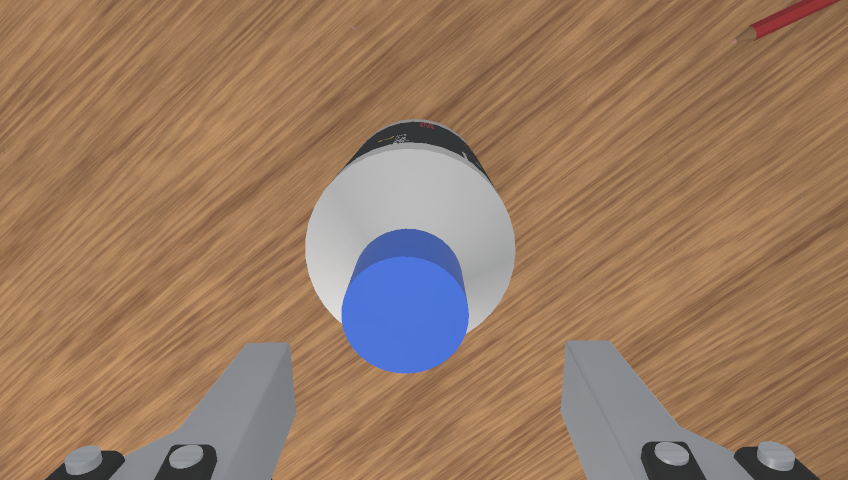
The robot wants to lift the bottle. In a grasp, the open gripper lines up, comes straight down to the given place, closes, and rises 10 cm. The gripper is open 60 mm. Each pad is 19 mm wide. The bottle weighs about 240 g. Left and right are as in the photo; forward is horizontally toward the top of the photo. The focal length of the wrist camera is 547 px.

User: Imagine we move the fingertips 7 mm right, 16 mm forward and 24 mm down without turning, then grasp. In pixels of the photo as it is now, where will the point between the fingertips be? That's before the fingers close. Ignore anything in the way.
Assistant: (453, 272)

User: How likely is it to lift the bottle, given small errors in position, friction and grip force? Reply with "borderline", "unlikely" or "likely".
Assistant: likely
